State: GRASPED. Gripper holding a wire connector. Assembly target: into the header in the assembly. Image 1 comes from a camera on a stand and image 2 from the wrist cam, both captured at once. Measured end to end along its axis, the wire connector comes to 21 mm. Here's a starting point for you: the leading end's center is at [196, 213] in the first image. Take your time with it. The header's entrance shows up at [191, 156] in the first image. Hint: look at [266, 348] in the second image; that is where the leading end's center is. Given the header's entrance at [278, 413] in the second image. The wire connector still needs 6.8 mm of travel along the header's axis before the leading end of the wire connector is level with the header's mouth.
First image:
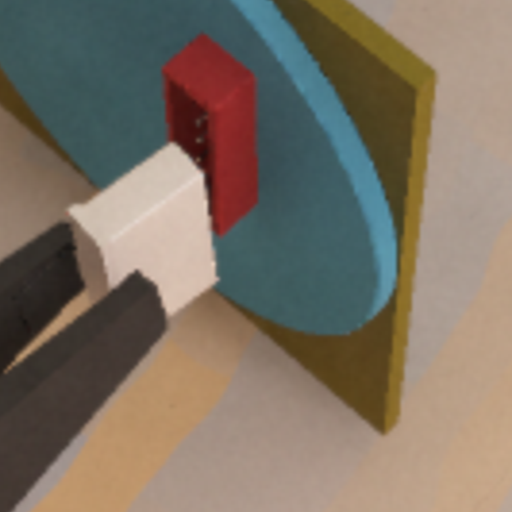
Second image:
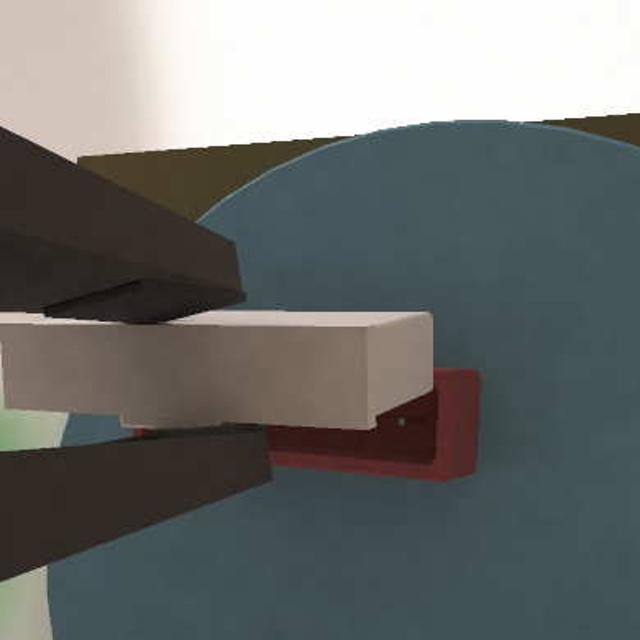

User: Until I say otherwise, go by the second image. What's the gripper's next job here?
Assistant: Swing the wire connector's tail end 7° toward the top of the picture, pivoting on its leading end. Shift the wire connector 7.6 mm toward the bottom of the picture and 2.1 mm away from the viewer. Then guide it straight in.
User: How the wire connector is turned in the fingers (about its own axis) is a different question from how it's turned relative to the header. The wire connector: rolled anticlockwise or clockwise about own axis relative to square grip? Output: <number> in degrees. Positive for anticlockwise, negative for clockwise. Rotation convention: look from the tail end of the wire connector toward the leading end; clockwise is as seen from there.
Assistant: -12
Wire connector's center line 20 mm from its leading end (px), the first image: [103, 281]
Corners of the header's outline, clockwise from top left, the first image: [168, 78], [207, 110], [213, 228], [177, 197]
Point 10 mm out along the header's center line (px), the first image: [150, 193]
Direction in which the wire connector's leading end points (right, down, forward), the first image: [0.78, -0.59, 0.21]
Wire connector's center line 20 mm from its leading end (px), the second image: [173, 370]
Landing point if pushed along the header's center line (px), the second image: [293, 350]
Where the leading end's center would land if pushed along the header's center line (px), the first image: [224, 188]
